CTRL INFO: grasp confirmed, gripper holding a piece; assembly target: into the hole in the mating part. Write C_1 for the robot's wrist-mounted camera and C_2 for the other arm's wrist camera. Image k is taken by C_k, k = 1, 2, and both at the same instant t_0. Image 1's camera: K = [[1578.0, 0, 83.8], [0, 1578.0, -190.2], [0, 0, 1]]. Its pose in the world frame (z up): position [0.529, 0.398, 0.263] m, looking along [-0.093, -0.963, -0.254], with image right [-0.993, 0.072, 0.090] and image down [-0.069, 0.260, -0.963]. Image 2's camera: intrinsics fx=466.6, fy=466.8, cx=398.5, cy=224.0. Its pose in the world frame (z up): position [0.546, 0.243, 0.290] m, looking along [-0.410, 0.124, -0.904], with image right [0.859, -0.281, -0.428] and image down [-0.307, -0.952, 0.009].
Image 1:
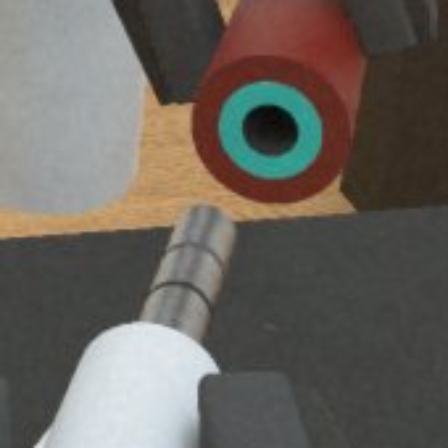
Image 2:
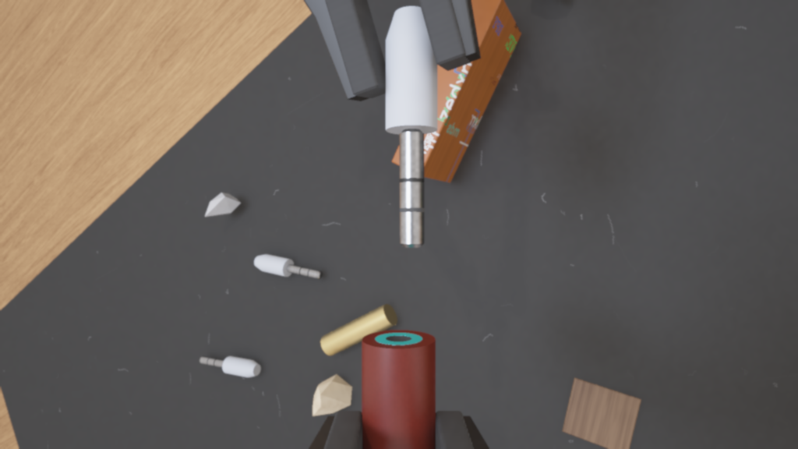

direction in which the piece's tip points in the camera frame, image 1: [0.24, -0.22, 0.95]
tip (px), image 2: (412, 247)
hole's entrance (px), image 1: (270, 130)
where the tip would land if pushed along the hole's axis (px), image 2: (412, 339)
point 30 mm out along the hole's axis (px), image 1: (232, 255)
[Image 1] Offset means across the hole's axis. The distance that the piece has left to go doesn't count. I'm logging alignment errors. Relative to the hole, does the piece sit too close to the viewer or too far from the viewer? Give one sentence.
It sits too far from the viewer.
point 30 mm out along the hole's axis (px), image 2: (398, 222)
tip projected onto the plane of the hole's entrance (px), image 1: (240, 132)
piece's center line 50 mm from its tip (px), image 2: (411, 52)
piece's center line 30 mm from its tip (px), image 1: (150, 392)
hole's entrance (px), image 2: (398, 338)
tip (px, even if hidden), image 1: (207, 227)
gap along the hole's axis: 24 mm
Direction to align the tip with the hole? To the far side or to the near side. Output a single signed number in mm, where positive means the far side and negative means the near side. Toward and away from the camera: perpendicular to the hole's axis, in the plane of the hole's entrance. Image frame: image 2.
+1
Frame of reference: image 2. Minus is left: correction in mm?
-4 mm
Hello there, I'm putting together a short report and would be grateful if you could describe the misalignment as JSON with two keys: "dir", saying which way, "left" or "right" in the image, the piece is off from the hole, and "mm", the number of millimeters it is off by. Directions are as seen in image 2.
{"dir": "right", "mm": 4}
